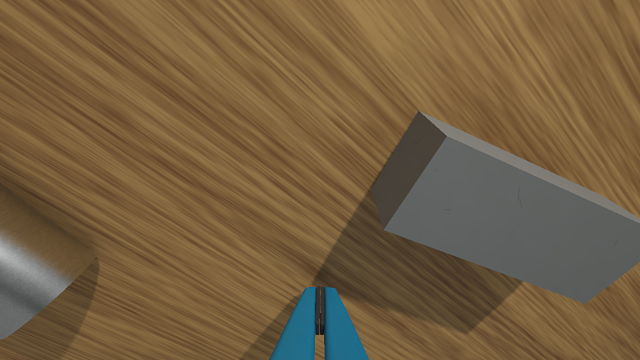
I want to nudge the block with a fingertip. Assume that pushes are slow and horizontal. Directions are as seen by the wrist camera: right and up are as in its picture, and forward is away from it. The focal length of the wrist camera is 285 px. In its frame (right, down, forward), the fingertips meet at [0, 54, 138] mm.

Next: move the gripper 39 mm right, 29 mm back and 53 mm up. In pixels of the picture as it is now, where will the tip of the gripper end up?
[421, 184]

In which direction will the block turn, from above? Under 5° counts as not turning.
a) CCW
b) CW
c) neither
b
